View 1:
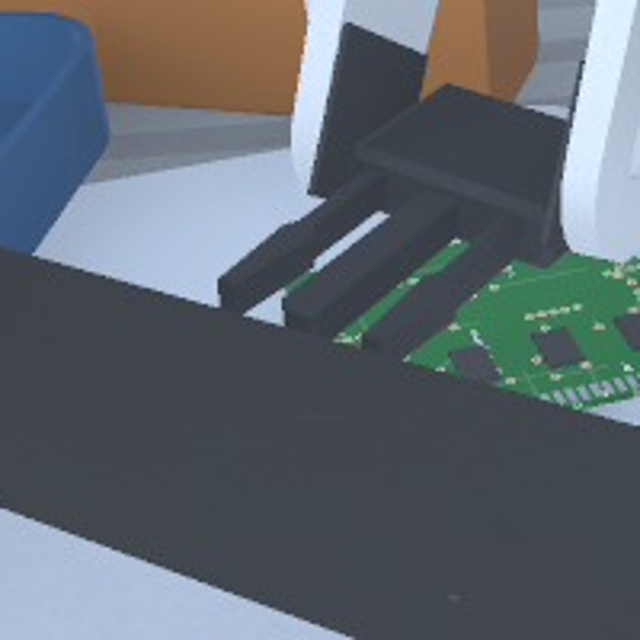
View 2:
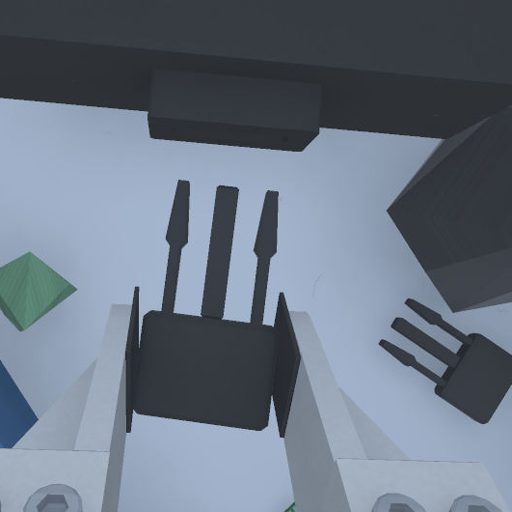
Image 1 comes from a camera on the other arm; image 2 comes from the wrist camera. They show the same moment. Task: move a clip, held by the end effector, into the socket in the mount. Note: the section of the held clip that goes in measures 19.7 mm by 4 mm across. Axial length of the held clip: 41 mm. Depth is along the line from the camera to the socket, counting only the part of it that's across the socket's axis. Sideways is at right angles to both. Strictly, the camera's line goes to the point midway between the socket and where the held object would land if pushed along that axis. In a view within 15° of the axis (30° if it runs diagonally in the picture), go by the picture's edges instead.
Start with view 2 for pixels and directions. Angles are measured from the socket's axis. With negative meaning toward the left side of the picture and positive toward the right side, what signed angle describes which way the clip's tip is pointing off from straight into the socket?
+3°
